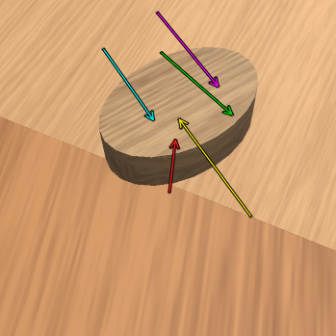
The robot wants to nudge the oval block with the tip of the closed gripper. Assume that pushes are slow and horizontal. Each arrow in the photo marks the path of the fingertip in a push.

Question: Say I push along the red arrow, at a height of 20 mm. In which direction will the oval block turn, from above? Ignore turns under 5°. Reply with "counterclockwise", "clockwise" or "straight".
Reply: straight
